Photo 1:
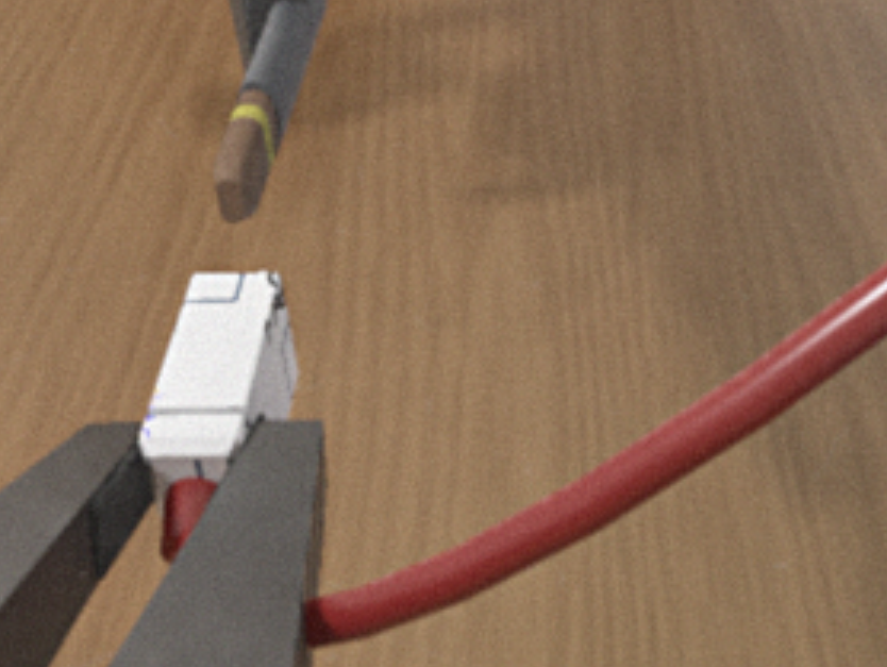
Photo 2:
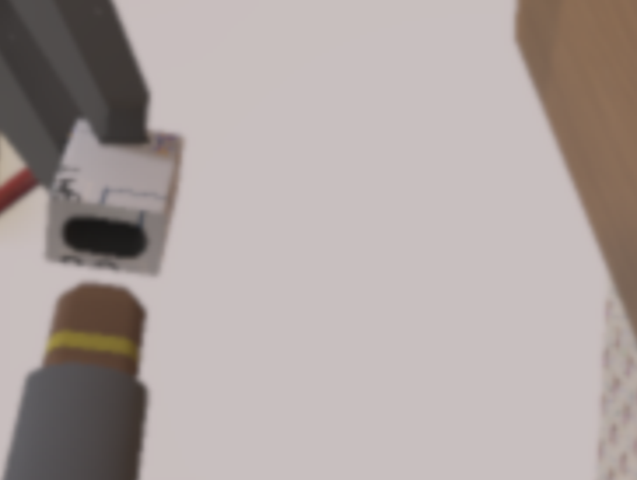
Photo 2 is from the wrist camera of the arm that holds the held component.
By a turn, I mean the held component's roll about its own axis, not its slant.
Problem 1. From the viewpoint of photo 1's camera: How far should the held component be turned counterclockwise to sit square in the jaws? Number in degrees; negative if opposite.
-14

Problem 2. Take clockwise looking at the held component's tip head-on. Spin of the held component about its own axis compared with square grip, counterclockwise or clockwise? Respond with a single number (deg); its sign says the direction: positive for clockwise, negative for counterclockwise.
-14

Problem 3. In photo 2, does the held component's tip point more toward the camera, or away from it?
Away

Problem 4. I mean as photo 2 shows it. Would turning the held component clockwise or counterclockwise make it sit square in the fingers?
Counterclockwise

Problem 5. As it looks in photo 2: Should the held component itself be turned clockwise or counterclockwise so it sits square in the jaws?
Counterclockwise
